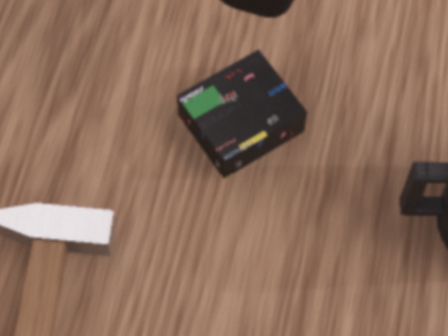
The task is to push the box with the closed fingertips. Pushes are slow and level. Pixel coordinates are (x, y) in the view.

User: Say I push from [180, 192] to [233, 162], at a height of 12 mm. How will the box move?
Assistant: It slides, and turns counterclockwise by about 20° (seen from above).
